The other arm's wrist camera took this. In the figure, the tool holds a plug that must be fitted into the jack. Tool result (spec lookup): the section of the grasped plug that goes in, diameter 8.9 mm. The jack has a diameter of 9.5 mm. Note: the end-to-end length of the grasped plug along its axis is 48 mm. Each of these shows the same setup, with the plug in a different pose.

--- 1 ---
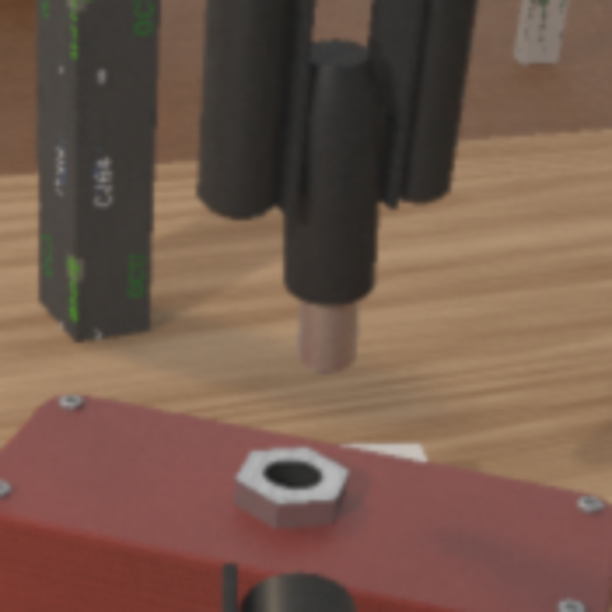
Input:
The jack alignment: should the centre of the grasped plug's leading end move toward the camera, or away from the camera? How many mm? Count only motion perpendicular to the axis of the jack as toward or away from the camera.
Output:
Toward, 3.8 mm
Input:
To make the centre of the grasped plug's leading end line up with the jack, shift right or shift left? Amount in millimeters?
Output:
Left, 3.5 mm
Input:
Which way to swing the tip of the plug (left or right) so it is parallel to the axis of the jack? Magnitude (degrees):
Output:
Left, 4°
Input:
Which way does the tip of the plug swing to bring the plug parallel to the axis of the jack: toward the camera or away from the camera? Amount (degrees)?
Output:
Toward, 9°
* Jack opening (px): (292, 474)

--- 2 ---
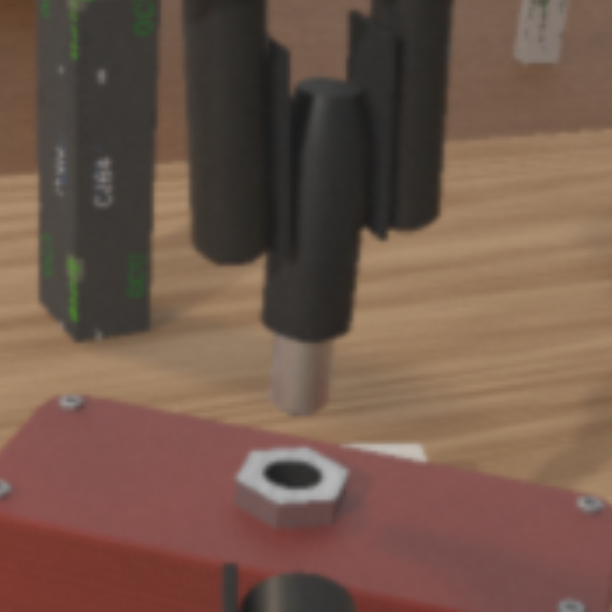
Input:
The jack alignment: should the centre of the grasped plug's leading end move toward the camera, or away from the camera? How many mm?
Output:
Away, 0.1 mm
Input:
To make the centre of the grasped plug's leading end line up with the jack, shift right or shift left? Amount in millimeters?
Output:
Right, 0.2 mm
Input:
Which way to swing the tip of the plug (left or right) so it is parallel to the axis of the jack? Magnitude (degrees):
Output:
0°
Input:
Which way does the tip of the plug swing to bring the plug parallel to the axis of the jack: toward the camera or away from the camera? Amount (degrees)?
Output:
0°
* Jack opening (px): (292, 474)
